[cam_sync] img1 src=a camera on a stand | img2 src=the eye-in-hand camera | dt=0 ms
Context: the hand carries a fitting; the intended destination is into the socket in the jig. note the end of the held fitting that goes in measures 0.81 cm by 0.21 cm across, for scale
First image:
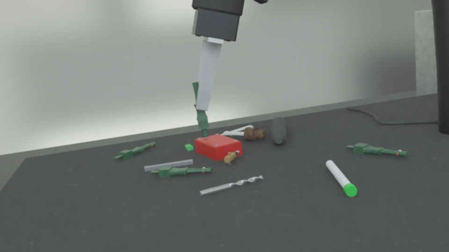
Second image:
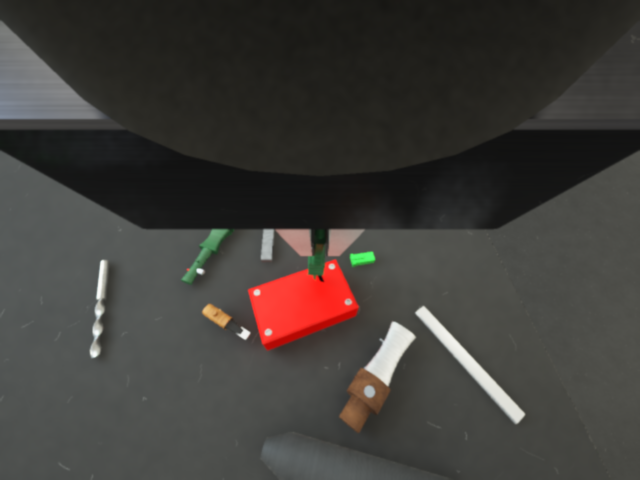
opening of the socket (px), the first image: (205, 139)
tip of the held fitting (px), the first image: (205, 137)
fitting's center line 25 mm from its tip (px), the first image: (202, 120)
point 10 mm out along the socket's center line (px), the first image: (204, 133)
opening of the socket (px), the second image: (320, 277)
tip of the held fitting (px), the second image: (314, 275)
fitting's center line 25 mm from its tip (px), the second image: (316, 256)
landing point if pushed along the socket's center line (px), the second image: (314, 278)
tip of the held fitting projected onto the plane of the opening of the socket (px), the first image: (206, 140)
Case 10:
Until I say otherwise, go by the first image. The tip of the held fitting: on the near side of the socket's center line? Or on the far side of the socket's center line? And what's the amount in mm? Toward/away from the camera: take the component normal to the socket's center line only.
4 mm to the near side
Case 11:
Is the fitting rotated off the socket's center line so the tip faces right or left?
right
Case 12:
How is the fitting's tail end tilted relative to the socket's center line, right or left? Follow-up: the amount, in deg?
4 degrees left
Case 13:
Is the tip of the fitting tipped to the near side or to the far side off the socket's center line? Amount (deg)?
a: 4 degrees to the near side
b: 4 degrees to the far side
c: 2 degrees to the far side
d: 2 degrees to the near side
a
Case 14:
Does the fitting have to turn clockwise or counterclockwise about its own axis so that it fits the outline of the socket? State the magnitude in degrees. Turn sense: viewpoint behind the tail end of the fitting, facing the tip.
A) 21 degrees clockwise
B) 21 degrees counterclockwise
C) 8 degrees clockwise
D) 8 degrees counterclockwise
B
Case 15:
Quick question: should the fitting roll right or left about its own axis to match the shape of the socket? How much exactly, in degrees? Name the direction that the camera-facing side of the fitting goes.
21 degrees right
